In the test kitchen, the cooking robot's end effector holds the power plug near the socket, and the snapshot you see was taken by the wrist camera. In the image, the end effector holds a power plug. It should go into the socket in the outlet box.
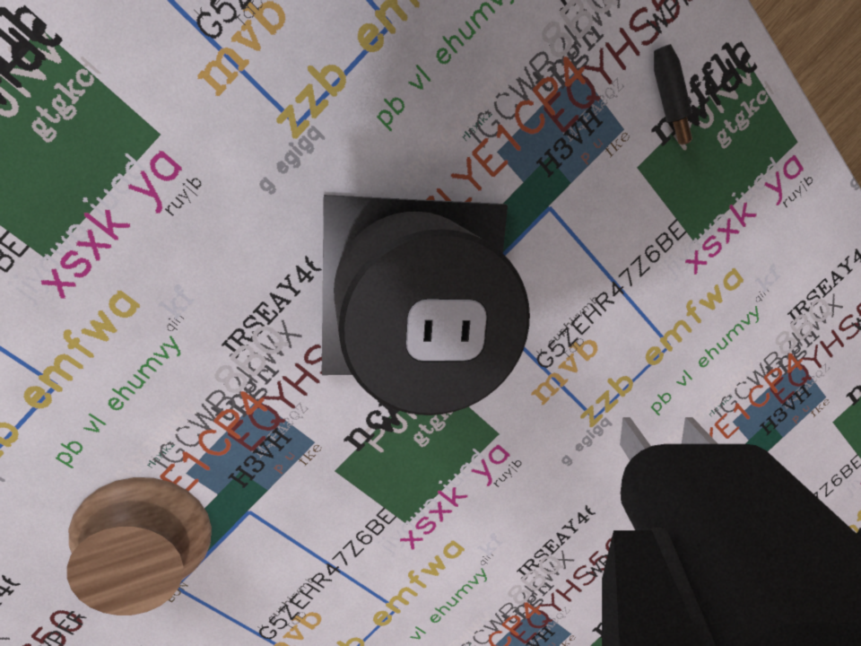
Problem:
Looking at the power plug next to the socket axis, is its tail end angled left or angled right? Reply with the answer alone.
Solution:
Left
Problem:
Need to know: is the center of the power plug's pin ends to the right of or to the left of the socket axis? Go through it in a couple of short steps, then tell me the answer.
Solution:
Tip at x=655, y=430, socket at x=447, y=331
Gap along the axis ≈ 79.7 mm
Pushed straight in, it lands at x=522, y=317
Its miss has a component of 75.1 px right
Scale that way ≈ 2.9 px/mm
Offset = 75.1 / 2.9 = 25.9 mm
=> Right
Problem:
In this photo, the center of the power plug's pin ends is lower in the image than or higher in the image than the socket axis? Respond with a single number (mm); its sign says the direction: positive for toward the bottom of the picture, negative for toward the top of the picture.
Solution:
-3.2
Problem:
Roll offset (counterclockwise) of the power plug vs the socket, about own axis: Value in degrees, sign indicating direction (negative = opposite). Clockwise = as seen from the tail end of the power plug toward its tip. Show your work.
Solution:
Across its tip, its midline runs from x=620, y=430 to x=689, y=430
Matched to the socket, that would run from x=620, y=428 to x=689, y=432
So it's rolled about 4° counterclockwise
=> 4
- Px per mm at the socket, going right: 3.0
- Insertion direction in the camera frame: [-0.20, -0.29, 0.94]
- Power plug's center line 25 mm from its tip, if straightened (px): x=740, y=502
